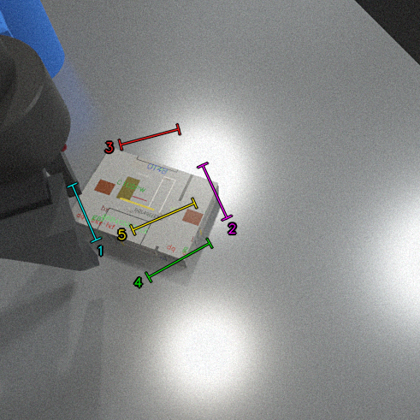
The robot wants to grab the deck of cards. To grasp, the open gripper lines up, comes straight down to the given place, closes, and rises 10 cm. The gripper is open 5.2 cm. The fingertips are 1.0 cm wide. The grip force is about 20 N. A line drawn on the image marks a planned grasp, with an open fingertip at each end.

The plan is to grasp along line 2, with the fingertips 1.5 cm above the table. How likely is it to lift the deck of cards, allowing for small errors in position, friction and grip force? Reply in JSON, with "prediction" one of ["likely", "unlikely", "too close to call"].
{"prediction": "unlikely"}
